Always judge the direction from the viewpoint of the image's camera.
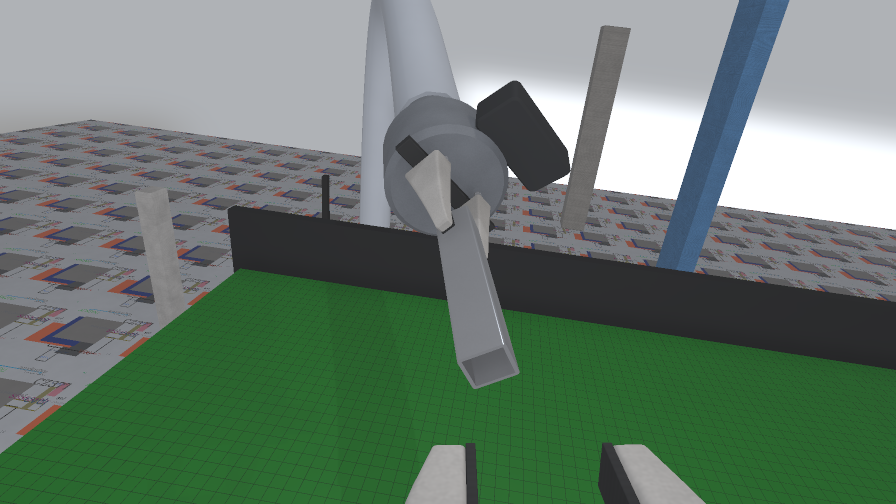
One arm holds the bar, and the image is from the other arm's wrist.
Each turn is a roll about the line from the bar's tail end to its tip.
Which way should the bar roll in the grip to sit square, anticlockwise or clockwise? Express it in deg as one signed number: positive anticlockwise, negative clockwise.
18
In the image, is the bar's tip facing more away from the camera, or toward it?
Toward
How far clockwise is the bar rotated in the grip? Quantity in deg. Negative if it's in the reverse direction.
18
